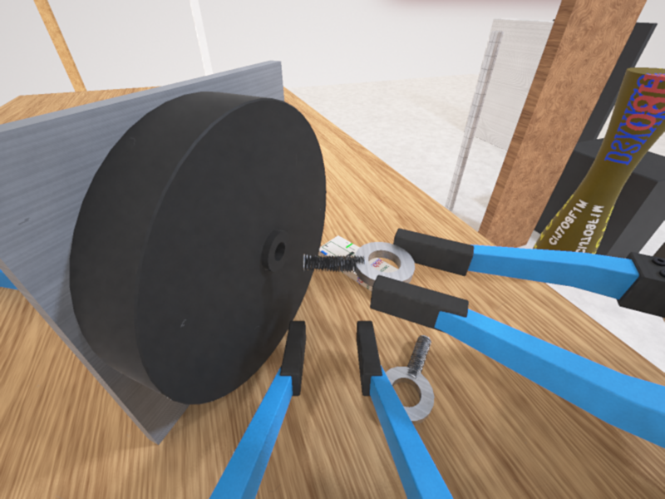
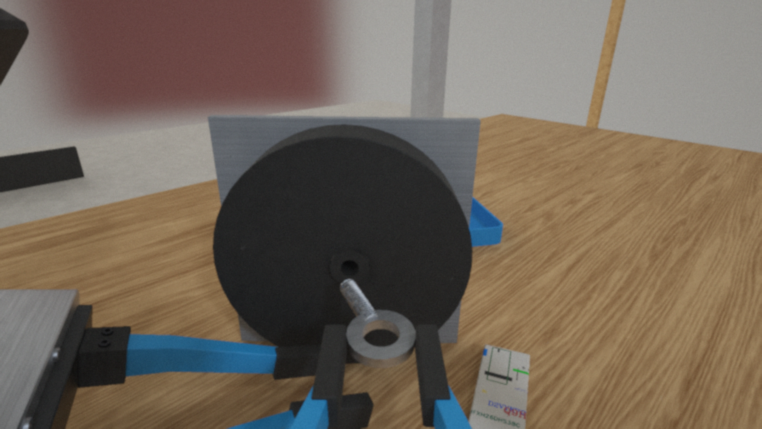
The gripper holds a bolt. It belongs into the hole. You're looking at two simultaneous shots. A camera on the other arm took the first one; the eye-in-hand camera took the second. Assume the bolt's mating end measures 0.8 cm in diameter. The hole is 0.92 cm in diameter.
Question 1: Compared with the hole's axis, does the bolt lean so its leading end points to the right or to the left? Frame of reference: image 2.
left
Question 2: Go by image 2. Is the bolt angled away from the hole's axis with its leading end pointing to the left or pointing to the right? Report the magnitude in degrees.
26° left
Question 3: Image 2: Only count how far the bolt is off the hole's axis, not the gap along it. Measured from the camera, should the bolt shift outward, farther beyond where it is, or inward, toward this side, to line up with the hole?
Inward
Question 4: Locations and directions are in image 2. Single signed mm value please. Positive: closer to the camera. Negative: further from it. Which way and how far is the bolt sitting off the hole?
-2.3
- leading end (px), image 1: (303, 262)
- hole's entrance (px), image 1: (279, 251)
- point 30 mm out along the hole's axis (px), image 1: (341, 269)
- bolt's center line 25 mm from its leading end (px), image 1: (358, 264)
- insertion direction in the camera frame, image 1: [-0.92, -0.24, 0.31]
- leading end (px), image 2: (347, 285)
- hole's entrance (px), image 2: (349, 268)
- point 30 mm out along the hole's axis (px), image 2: (344, 305)
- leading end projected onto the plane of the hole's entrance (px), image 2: (349, 272)
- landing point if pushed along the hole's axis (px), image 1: (280, 255)
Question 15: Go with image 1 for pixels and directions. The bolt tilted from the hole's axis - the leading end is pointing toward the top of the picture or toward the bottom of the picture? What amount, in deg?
15° down
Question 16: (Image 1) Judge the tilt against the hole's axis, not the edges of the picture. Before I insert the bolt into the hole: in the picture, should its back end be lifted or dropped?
Dropped
